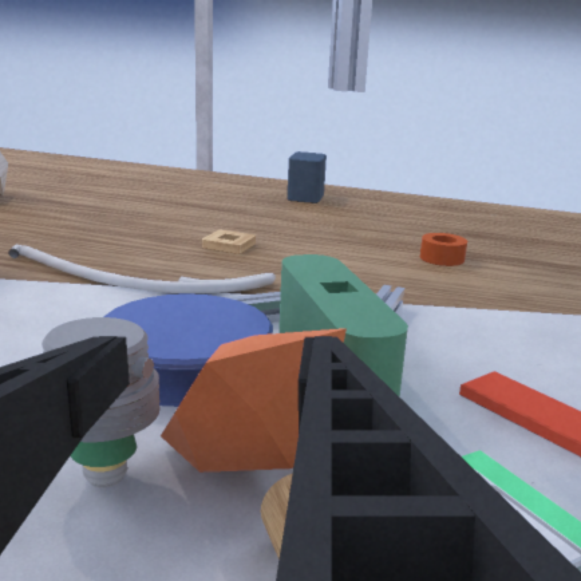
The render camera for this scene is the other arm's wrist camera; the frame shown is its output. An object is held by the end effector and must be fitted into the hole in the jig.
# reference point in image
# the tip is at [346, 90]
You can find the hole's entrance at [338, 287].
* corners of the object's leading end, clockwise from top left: [327, 88], [355, 89], [365, 92], [336, 91]
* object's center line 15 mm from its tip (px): [349, 42]
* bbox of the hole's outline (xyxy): [319, 281, 358, 293]
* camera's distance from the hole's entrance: 26.3 cm
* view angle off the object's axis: 85.3°
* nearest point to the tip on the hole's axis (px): [353, 93]
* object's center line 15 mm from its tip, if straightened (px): [349, 42]
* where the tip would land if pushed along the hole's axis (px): [332, 278]
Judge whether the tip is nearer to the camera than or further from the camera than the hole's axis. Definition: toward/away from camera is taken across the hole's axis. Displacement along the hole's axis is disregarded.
further
